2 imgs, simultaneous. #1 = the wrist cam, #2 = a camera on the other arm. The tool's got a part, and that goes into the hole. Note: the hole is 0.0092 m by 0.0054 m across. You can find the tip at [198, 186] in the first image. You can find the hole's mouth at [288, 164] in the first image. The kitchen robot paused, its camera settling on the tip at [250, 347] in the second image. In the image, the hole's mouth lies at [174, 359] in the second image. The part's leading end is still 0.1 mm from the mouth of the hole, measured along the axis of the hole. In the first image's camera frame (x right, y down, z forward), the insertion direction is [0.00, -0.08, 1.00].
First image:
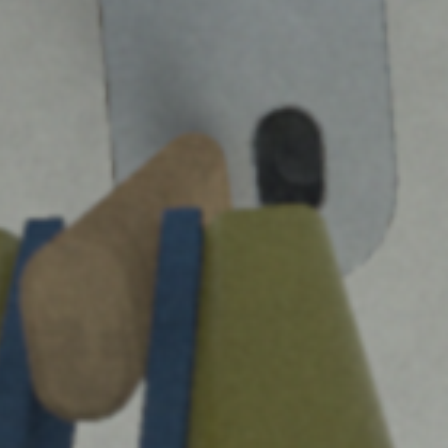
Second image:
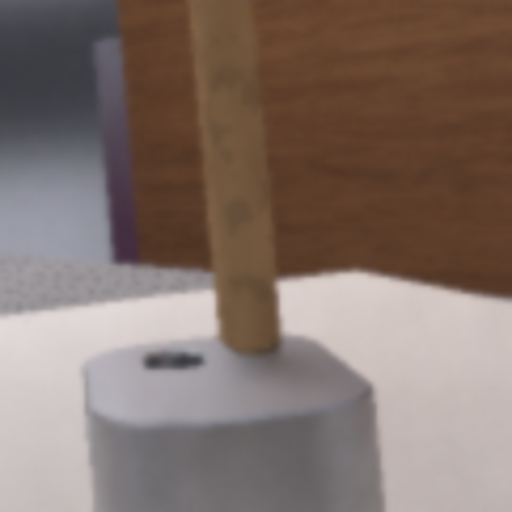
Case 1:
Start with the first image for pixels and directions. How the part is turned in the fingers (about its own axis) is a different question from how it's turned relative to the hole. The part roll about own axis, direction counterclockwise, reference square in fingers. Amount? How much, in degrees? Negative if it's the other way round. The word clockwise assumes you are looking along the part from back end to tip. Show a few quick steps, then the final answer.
Across its tip, its midline runs from [191, 140] to [205, 233]
Square in the fingers, that would run from [194, 139] to [201, 233]
So it's rolled about 4° counterclockwise
So: 4

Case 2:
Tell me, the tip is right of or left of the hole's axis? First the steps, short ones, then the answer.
Tip at [198, 186], hole at [288, 164]
Gap along the axis ≈ 0.1 mm
Pushed straight in, it lands at [198, 186]
Its miss has a component of 90.5 px left
Scale that way ≈ 12.46 px/mm
Offset = 90.5 / 12.46 = 7.3 mm
So: left

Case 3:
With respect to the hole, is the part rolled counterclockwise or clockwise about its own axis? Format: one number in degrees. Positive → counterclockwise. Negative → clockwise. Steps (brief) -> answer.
Across its tip, its midline runs from [191, 140] to [205, 233]
Matched to the hole, that would run from [194, 139] to [201, 233]
So it's rolled about 4° counterclockwise
So: 4

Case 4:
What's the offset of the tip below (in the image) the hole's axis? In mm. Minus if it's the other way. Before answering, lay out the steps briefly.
Tip at [198, 186], hole at [288, 164]
Gap along the axis ≈ 0.1 mm
Pushed straight in, it lands at [198, 186]
Its miss has a component of 21.9 px down in the image
Scale that way ≈ 12.41 px/mm
Offset = 21.9 / 12.41 = 1.8 mm
So: 1.8
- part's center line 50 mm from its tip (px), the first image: [133, 266]
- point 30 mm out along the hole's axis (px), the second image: [147, 41]
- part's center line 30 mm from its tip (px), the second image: [222, 34]
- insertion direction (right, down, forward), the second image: [0.08, 1.00, -0.05]
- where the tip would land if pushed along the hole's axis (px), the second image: [250, 349]
